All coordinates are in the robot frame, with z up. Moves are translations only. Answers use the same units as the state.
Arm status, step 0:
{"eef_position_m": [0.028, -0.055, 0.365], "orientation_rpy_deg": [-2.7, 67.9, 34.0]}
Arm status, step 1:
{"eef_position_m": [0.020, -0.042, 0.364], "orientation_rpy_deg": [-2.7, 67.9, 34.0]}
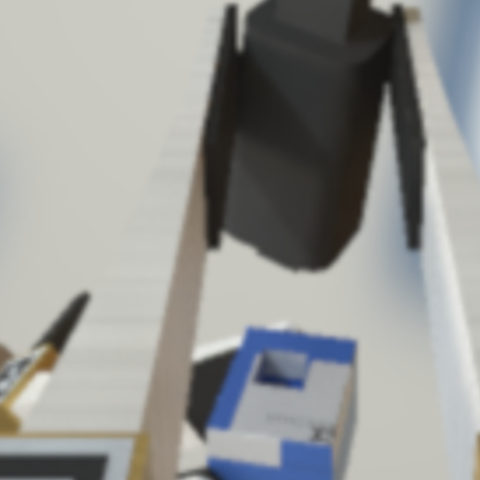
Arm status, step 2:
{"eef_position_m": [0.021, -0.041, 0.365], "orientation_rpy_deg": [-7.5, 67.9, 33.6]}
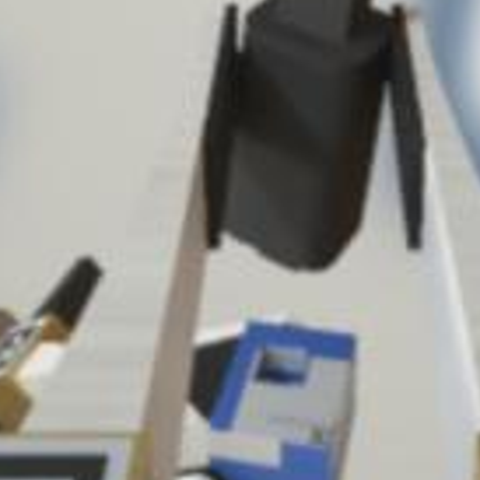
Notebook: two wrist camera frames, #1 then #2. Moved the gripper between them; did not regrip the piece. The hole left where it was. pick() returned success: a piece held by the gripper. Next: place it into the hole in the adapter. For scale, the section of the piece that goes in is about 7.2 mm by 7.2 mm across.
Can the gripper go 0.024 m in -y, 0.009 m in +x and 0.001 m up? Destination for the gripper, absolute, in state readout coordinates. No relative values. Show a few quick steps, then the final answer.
Now at [0.021, -0.041, 0.365]
Move by [0.009, -0.024, 0.001]
x: 0.021 + 0.009 = 0.030
y: -0.041 - 0.024 = -0.065
z: 0.365 + 0.001 = 0.366
=> [0.030, -0.065, 0.366]
